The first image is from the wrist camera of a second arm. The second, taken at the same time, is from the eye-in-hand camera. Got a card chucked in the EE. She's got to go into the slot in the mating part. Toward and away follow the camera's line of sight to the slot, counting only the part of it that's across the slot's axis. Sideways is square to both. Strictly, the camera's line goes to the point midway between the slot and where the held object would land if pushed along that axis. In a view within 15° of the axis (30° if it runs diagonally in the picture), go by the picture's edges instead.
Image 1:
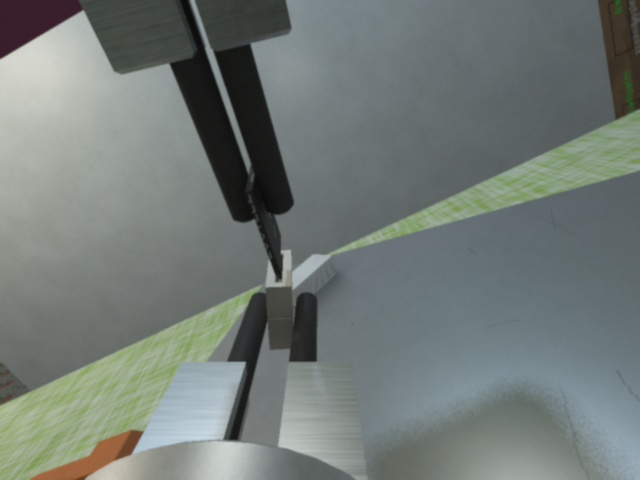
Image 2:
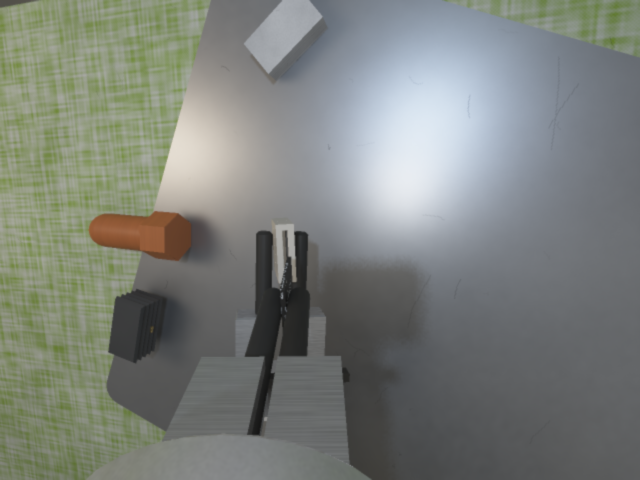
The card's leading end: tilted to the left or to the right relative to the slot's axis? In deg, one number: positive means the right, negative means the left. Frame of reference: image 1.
13.0

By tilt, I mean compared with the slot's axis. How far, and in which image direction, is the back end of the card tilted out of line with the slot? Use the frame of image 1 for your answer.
13.0° to the left

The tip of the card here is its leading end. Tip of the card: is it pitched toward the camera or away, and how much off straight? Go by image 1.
Away, 10.3°

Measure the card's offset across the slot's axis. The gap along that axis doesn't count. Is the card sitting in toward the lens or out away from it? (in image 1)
in

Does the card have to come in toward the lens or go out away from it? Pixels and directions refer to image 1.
out
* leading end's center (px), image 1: [278, 254]
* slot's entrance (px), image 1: [279, 266]
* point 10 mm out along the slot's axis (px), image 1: [278, 244]
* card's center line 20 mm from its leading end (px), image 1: [262, 207]
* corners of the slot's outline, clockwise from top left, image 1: [277, 253], [283, 253], [282, 281], [275, 282]
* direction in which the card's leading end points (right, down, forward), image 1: [0.20, 0.80, 0.56]
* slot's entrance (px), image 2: [286, 253]
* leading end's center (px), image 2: [290, 278]
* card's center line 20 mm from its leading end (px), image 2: [286, 299]
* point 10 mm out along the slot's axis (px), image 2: [288, 258]
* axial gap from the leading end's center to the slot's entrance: 10 mm
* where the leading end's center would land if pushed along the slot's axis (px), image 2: [287, 272]
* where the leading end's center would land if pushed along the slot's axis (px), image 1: [279, 279]

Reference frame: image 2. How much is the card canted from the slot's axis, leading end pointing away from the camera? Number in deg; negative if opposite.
-5.4

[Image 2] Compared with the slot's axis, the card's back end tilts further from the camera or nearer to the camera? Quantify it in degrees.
further, 5.4°
